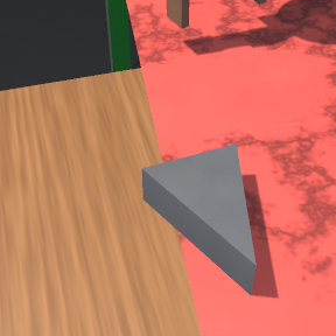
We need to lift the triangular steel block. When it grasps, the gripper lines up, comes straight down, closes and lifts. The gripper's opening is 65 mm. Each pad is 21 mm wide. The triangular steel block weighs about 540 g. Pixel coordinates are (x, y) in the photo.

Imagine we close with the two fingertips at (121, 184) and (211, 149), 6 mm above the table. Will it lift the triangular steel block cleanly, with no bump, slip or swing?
No
